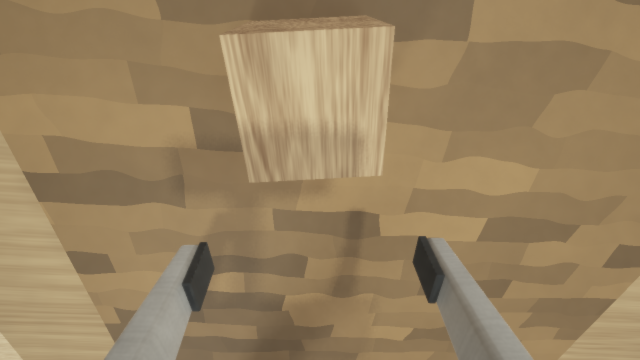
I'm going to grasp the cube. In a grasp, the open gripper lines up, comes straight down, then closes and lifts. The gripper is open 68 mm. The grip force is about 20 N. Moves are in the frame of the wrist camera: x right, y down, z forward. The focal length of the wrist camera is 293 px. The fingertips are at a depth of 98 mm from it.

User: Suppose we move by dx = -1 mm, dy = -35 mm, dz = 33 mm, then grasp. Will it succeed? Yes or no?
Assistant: Yes

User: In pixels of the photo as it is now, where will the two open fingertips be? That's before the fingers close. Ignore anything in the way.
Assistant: (237, 157) and (389, 154)

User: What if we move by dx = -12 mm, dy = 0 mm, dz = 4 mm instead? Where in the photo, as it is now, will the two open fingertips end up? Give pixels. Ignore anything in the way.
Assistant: (181, 251) and (377, 246)

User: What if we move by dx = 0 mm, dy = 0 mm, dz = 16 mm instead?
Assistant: (227, 244) and (401, 239)
